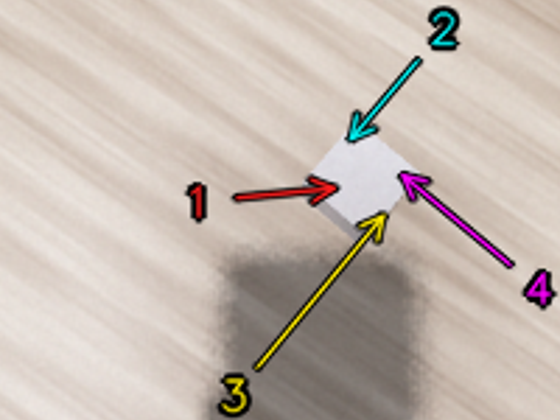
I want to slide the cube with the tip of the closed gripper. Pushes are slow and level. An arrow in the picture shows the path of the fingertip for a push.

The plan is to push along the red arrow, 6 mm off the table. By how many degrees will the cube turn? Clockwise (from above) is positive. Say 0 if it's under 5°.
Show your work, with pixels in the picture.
The push goes from (236, 197) to (334, 188).
In the picture, it goes mostly right.
The center of mass is at (358, 184).
The push's line passes through the center of mass.
Pushing right, through the center of mass, slides it with almost no turn.
Answer: 0
